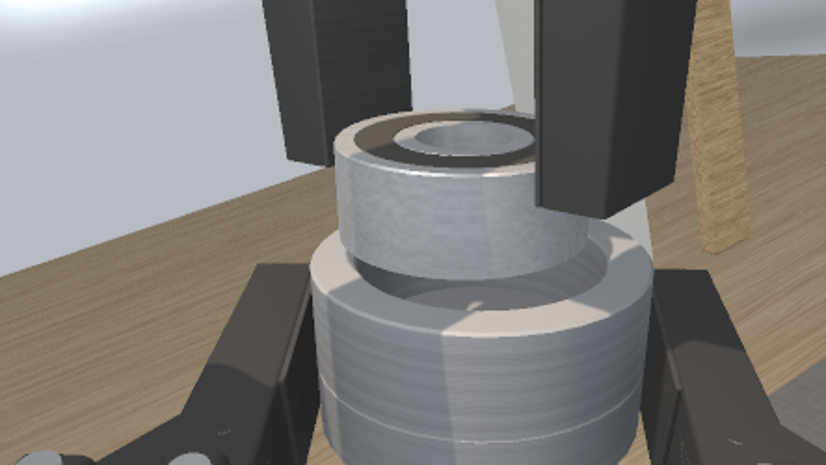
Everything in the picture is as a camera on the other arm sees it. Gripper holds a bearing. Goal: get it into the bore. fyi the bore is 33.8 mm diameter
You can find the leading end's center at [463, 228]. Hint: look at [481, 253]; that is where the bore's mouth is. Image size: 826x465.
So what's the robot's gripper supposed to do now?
Shift the bearing 2.5 mm to the right and 1.8 mm nearer to the camera. Then slide it straight in.
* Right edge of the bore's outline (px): [606, 254]
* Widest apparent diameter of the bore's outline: 252 px
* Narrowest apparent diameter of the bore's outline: 97 px
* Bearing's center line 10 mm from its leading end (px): [464, 157]
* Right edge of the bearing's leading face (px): [586, 230]
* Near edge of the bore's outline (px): [482, 309]
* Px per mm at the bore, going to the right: 7.4
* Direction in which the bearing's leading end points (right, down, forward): [-0.01, 0.92, 0.39]
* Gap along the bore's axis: 2.8 mm
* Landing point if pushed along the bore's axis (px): [463, 248]
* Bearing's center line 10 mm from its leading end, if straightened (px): [464, 157]
